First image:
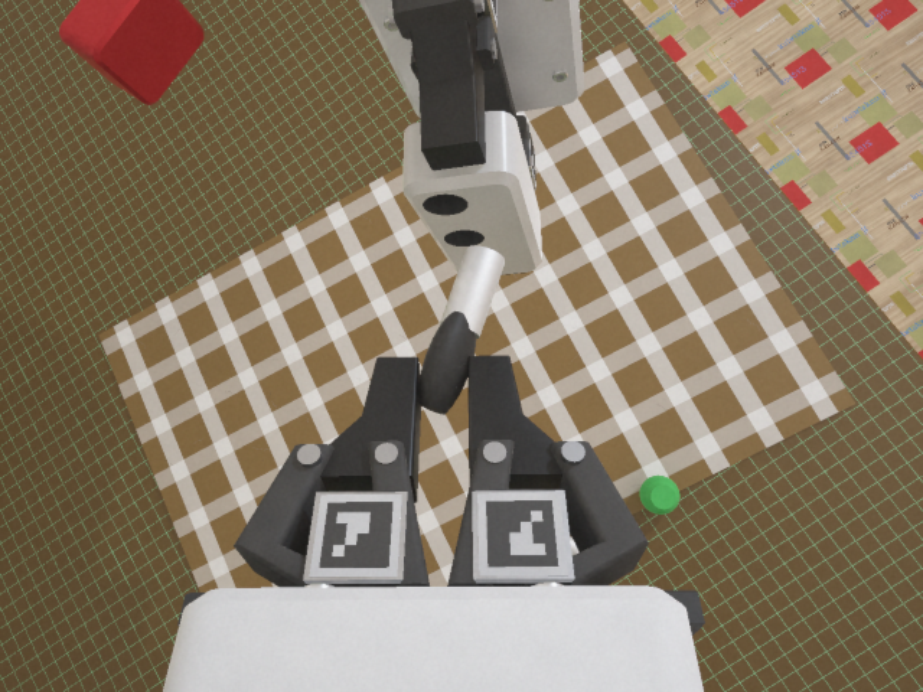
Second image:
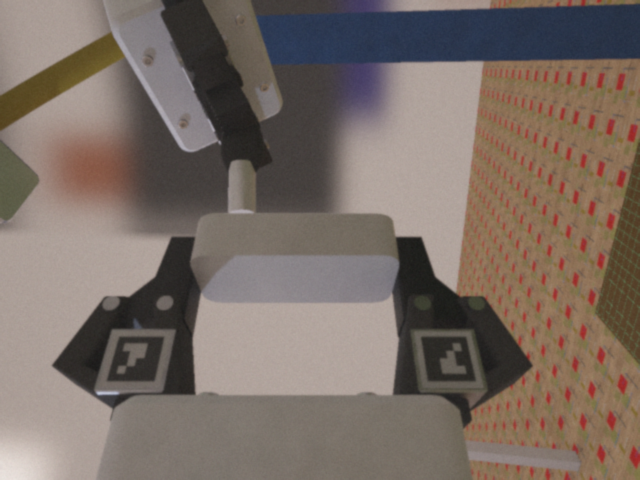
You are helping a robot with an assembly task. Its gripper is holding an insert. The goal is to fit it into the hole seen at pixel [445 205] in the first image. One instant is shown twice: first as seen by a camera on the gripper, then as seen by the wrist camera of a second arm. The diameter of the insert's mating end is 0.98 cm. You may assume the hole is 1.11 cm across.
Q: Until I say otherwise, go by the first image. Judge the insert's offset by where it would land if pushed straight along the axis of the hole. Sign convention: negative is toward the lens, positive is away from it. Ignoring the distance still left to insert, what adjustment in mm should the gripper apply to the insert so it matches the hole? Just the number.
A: 1

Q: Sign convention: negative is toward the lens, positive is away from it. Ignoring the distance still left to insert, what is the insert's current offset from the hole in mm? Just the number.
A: -1

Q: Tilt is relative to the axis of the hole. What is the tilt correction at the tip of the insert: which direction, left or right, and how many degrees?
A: Left, 19°

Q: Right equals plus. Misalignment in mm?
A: 10 mm
